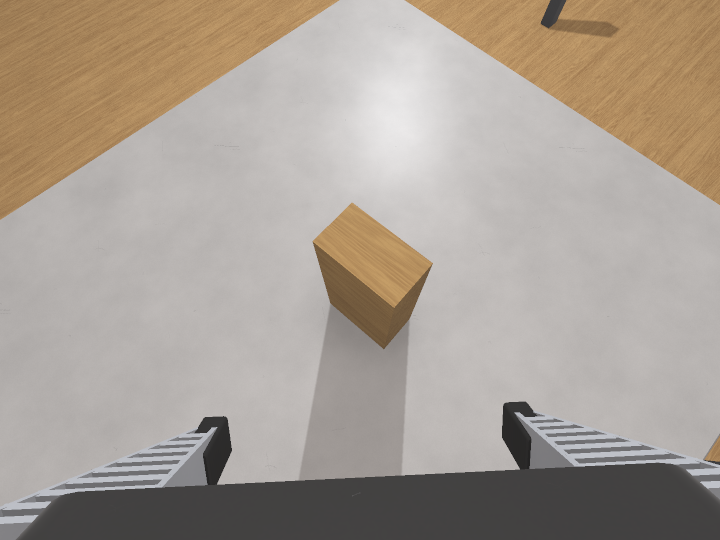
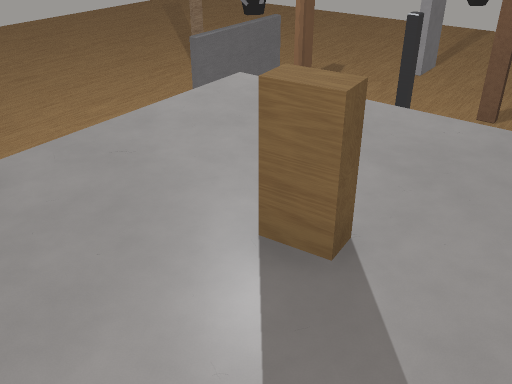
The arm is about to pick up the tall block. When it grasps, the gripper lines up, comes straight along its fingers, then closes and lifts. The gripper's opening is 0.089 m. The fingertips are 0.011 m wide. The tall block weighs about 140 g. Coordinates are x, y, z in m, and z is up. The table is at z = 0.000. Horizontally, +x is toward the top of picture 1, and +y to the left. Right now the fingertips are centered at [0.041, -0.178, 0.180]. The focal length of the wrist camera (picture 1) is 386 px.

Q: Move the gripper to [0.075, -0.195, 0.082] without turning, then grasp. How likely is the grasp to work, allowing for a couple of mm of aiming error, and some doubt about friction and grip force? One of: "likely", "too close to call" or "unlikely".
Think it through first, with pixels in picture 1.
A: Open fingertips: [319, 368] and [469, 361]
Their height above the table: 0.082 m
Way in: clear.
Between the pads: nothing. They close 0.025 m to the side of it.
Answer: unlikely

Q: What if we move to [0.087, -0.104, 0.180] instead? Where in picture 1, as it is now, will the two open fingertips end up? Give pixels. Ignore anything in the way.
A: [48, 299] and [287, 288]

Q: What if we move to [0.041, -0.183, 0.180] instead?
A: [246, 432] and [517, 419]

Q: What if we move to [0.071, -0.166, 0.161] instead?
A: [225, 351] and [447, 340]
